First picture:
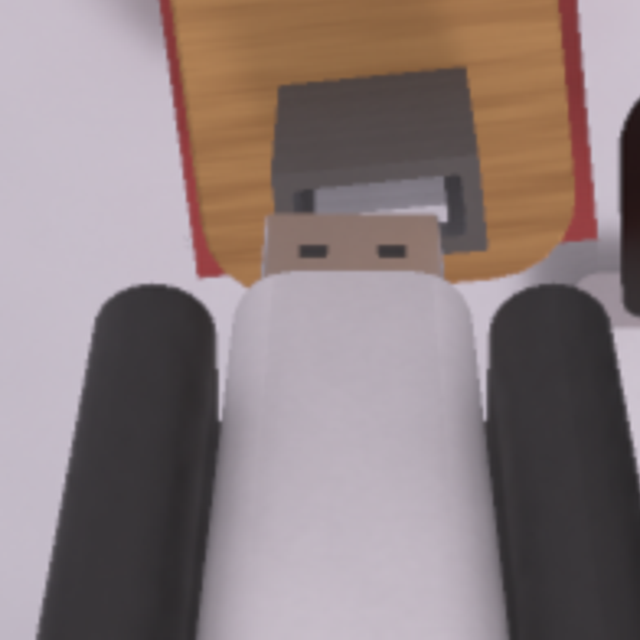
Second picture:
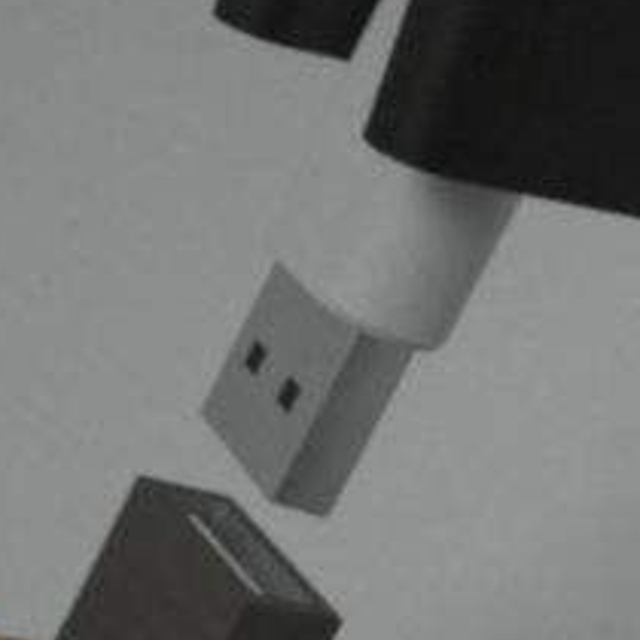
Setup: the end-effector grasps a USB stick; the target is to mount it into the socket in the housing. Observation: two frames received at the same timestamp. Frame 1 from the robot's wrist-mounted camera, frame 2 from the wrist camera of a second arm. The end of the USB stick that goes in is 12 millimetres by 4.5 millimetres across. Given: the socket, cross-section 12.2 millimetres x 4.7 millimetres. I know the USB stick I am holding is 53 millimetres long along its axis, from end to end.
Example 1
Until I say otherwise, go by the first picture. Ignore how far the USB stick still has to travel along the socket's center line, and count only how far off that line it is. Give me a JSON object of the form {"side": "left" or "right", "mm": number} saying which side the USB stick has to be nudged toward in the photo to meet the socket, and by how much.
{"side": "right", "mm": 2.0}
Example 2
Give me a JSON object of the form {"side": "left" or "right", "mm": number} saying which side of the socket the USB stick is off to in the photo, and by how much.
{"side": "left", "mm": 2.0}
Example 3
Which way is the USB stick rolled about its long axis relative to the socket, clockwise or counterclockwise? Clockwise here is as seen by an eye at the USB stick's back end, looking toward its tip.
Clockwise
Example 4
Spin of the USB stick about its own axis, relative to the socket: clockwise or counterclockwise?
Clockwise
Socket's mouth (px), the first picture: (379, 213)
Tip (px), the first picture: (352, 242)
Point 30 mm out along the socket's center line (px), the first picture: (386, 449)
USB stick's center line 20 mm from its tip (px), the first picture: (352, 398)
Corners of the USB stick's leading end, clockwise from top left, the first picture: (266, 212), (439, 212), (438, 272), (266, 272)
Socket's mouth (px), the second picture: (238, 545)
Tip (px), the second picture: (260, 465)
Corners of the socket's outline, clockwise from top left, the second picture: (164, 488), (224, 502), (316, 604), (254, 592)
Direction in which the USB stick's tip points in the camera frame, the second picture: [-0.45, 0.87, 0.22]
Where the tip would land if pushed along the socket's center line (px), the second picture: (227, 530)
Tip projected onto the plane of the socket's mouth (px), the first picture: (352, 212)
